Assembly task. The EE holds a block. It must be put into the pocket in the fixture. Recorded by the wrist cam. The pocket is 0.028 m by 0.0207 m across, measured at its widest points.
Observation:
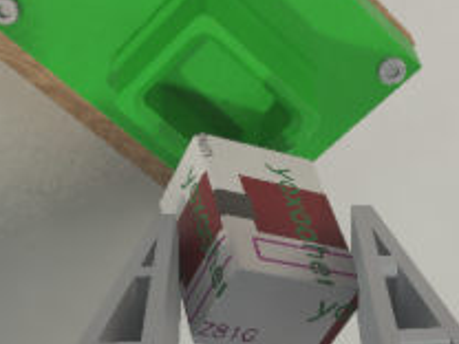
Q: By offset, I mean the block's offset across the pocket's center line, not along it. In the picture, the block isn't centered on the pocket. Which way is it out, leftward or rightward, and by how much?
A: Rightward, 3.3 mm

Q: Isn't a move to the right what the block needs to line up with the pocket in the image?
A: No

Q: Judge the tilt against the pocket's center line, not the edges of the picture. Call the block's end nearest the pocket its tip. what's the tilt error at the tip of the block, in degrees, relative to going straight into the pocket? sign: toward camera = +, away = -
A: +10.9°

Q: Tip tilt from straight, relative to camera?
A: 10.9° toward the camera.

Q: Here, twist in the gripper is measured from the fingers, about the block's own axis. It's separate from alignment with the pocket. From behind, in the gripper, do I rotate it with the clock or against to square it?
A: against

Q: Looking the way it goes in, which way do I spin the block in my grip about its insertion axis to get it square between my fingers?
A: Counterclockwise

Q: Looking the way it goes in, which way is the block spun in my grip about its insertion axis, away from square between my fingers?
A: Clockwise

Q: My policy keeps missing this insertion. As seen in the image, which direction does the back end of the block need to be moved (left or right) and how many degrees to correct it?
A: Left, 10.7 degrees

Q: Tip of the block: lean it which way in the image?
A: Right

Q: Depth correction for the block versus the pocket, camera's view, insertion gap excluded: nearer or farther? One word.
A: nearer

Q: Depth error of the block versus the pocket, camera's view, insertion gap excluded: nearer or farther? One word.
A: farther

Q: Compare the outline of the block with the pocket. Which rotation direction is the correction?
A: Clockwise

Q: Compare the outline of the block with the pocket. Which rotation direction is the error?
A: Counterclockwise
